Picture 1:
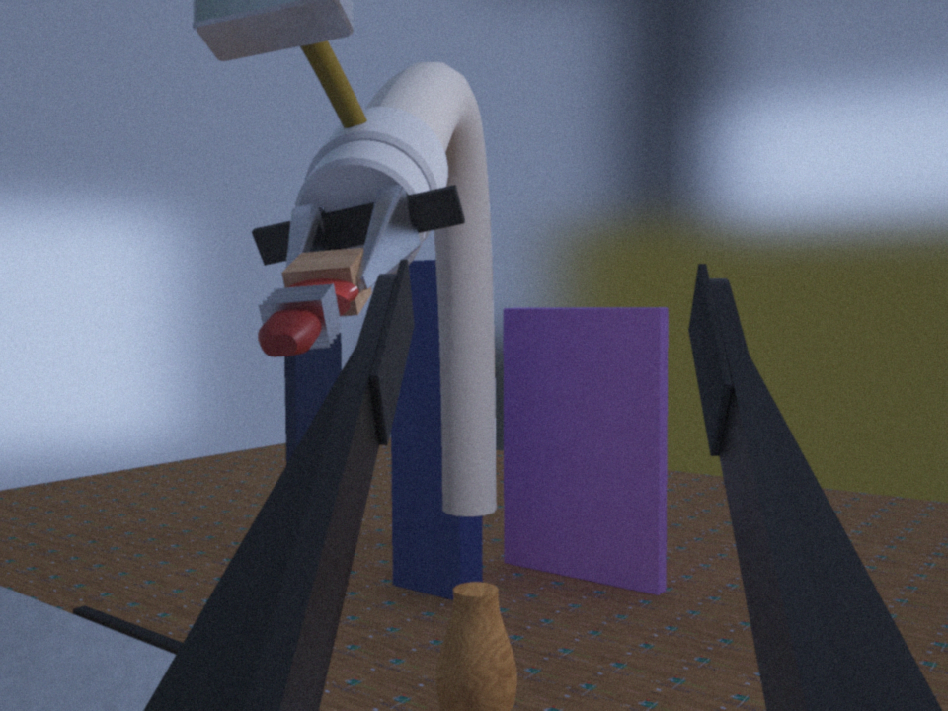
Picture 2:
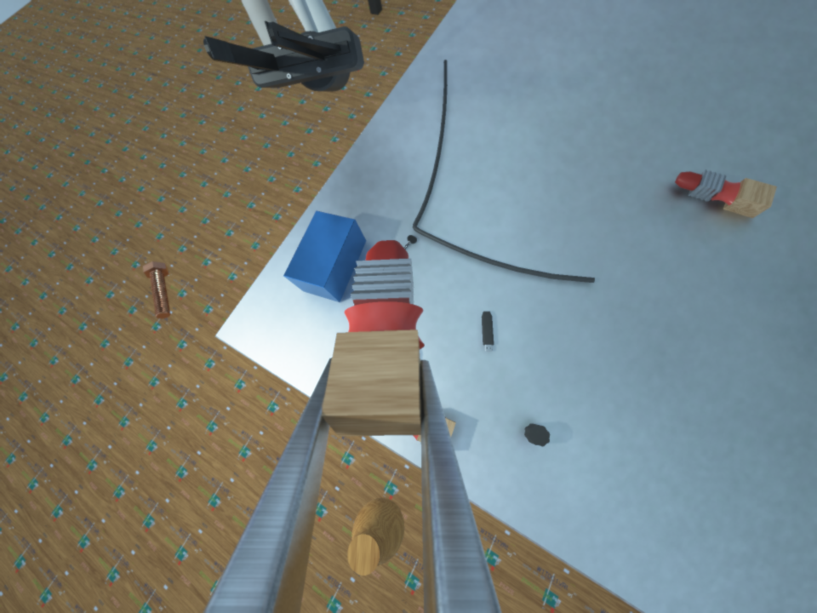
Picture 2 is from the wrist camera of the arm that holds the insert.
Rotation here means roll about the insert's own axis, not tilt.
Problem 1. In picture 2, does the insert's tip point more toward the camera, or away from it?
away

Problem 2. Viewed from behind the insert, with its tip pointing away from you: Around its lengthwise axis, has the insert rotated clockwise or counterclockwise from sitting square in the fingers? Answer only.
counterclockwise

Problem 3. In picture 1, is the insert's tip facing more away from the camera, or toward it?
toward
